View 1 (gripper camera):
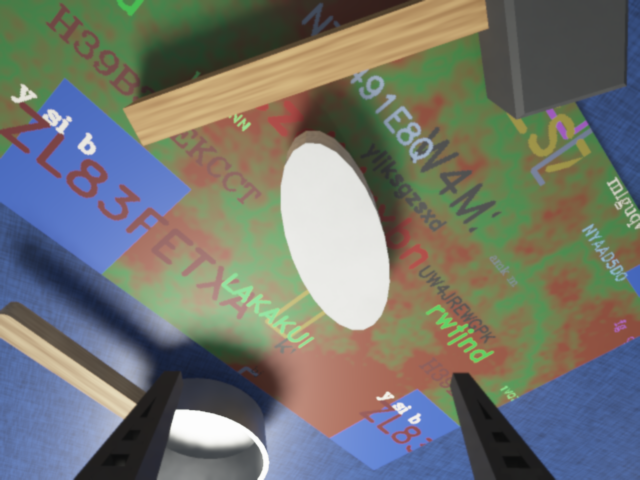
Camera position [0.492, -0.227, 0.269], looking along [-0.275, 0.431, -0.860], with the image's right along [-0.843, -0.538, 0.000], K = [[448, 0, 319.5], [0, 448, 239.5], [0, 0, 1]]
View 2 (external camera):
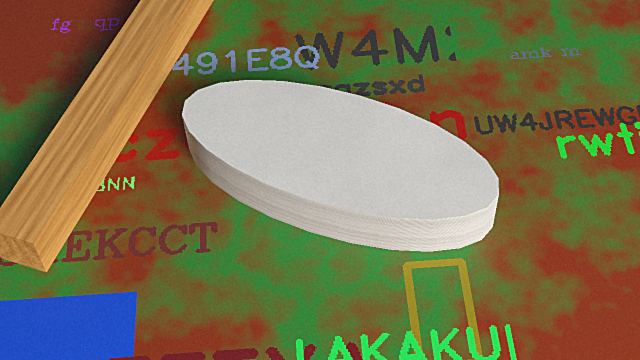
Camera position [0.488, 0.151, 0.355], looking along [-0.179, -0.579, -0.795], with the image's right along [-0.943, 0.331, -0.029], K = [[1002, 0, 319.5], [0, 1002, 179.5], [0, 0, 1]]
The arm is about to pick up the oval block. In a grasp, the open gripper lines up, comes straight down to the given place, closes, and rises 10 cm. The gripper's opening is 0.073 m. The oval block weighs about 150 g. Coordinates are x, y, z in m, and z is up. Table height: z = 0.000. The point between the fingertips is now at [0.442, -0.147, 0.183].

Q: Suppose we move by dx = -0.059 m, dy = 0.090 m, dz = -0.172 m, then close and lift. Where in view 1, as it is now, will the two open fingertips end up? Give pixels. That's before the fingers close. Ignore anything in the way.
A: [269, 298] and [370, 298]

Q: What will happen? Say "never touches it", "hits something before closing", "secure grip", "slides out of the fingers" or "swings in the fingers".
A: hits something before closing
